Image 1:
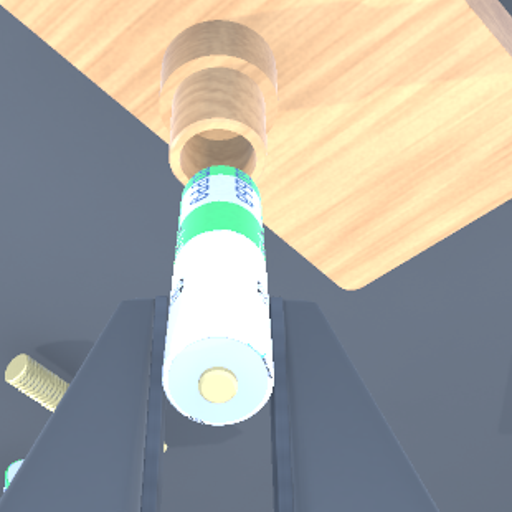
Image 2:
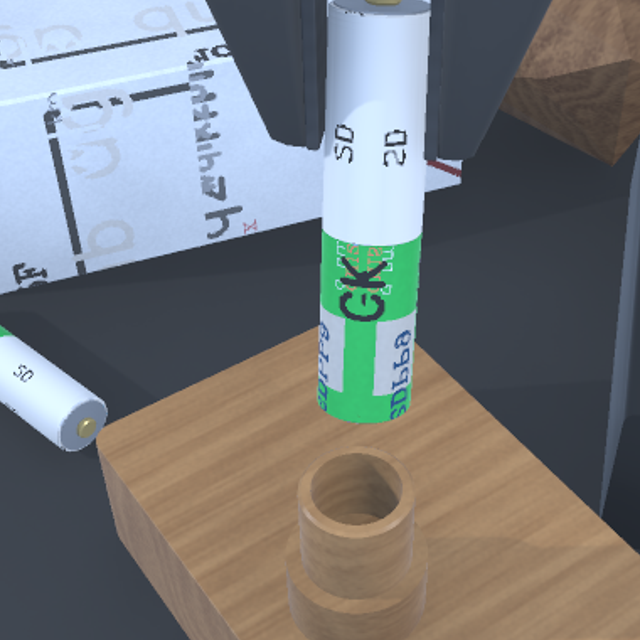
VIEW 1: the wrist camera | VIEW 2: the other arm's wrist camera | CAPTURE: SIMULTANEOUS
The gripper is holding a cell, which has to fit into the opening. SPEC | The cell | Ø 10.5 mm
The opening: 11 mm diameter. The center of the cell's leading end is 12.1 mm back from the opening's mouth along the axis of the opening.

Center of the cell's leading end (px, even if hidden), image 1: [221, 201]
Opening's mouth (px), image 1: [218, 160]
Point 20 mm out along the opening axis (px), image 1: [217, 257]
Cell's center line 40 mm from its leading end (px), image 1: [218, 359]
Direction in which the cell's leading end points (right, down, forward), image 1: [0.00, -0.47, 0.88]
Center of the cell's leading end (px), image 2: [363, 403]
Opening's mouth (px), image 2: [356, 488]
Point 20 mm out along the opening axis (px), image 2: [355, 369]
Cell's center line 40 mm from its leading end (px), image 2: [380, 45]
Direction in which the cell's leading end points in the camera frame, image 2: [-0.05, 0.89, 0.45]
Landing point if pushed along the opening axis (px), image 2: [363, 471]
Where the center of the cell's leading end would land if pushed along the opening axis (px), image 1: [221, 145]
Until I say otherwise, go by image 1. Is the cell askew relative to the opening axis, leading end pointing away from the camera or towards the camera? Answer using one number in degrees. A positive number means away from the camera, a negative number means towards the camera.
18
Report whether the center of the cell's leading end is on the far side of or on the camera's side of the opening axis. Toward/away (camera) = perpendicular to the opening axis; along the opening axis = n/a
Camera's side
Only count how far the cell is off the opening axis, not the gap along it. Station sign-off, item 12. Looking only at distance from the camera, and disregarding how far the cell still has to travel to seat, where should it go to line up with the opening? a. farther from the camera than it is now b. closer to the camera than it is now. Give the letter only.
a
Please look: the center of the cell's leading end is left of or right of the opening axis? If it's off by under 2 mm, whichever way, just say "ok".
ok
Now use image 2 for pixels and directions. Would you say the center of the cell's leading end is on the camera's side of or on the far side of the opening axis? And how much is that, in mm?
Far side, 2.5 mm
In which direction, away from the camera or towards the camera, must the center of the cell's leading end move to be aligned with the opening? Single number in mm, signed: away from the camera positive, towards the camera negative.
-2.5
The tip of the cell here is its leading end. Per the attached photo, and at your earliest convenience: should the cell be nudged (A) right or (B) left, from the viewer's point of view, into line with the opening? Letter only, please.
B
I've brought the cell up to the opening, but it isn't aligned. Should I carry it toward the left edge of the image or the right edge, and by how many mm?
The left edge, 0.9 mm
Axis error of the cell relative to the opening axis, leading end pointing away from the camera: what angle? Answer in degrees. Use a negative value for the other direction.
-18
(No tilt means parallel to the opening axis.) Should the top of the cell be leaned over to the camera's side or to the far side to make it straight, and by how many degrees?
To the camera's side, 18 degrees.
